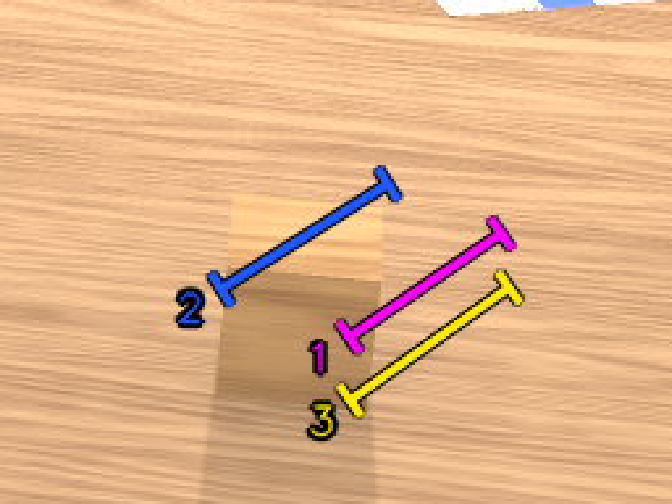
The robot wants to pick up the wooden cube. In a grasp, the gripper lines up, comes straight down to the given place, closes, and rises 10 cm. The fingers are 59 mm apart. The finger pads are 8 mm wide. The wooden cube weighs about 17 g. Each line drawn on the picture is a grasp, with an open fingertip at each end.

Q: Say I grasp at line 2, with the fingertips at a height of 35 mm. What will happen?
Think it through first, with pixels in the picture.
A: Open fingertips: [221, 289] and [387, 183]
Way in: clear.
Between the pads: nothing. They close 4 mm short of it.
Answer: The fingers miss it, and close on air.
